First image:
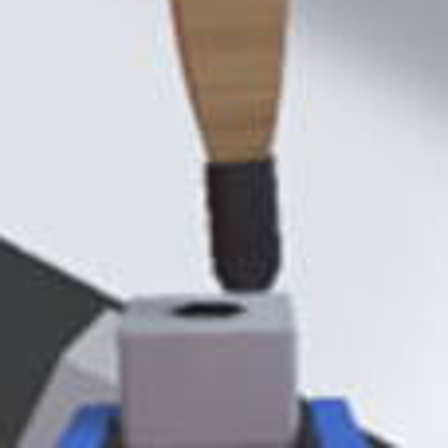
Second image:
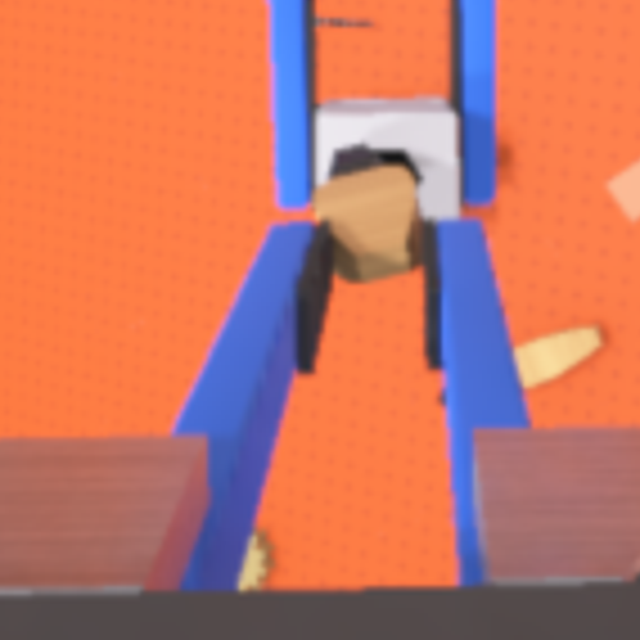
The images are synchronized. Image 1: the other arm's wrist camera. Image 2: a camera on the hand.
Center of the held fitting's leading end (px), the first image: x=249, y=289
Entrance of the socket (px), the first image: x=208, y=309
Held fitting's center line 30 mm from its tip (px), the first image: x=232, y=71
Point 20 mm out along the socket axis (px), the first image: x=203, y=169
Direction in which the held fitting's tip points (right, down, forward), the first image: [0.07, 0.97, 0.23]
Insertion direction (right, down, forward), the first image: [0.03, 0.97, 0.24]
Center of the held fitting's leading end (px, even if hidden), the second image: x=354, y=168
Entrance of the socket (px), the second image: x=388, y=178
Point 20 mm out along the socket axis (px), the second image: x=392, y=199
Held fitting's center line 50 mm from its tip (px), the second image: x=373, y=229
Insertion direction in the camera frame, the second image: [-0.05, -0.13, 0.99]
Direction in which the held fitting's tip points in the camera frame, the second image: [-0.09, -0.14, 0.99]
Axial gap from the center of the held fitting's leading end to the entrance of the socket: 3.3 mm
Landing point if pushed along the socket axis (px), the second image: x=354, y=165
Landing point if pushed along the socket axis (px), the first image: x=249, y=312
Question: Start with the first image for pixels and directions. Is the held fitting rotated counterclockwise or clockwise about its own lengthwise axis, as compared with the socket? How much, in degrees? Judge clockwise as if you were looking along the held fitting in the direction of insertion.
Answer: Counterclockwise, 12°
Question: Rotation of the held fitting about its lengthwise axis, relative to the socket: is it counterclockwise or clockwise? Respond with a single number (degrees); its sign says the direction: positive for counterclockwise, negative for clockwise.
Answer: +12
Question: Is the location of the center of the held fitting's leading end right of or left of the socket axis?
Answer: Right
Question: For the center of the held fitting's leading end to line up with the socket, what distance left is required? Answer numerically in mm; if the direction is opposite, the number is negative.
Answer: +5.9
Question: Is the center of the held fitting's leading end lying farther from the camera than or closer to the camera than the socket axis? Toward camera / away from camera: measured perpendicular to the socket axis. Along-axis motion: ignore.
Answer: Closer
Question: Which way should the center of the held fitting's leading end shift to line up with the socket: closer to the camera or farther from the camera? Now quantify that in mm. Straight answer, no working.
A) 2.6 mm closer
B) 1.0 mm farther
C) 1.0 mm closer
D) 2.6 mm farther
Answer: D
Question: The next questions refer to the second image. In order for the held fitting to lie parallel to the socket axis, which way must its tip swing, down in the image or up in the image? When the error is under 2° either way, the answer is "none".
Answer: none
